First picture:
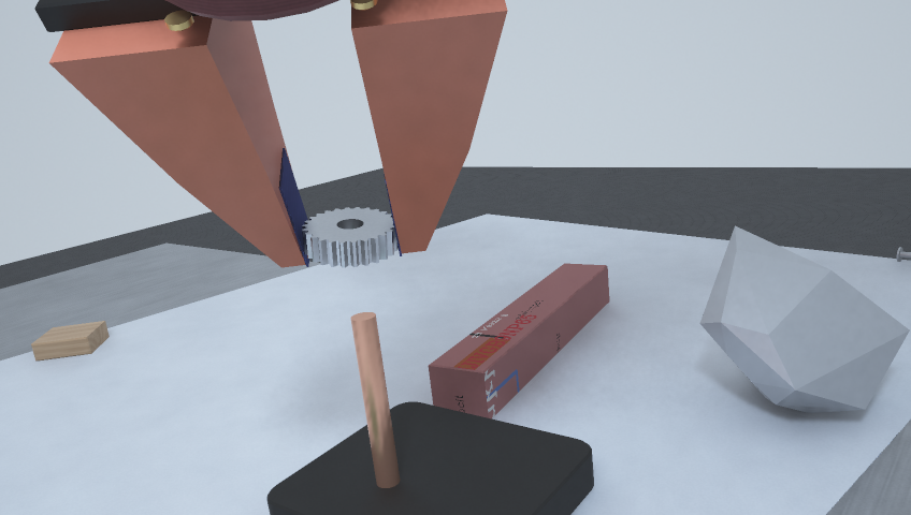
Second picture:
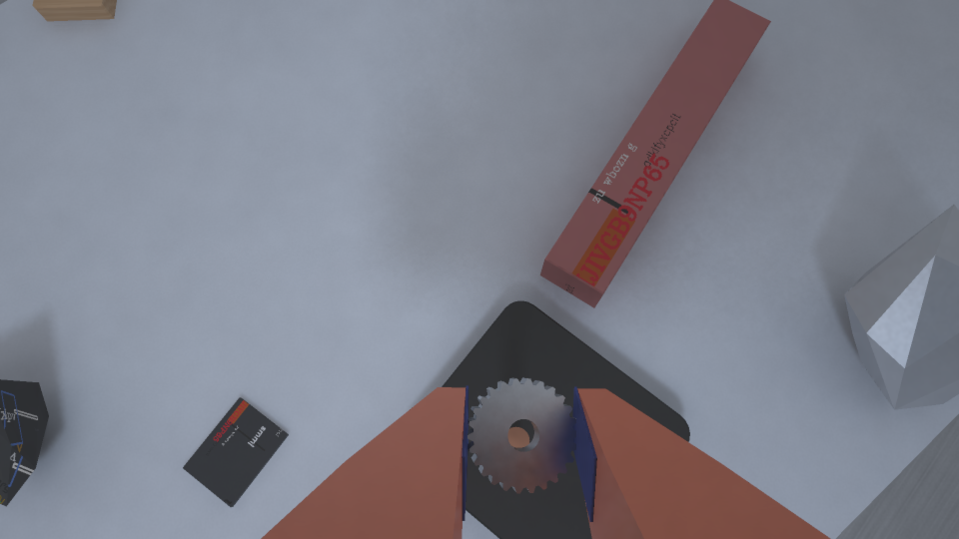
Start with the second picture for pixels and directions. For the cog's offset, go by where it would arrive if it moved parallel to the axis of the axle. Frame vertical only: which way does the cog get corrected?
Toward the bottom
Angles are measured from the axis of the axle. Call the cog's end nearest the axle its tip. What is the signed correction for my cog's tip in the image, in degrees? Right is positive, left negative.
6°
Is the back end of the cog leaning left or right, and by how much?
Right, 6°
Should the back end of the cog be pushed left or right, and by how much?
Left, 6°
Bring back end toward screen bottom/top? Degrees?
Toward screen top, 10°
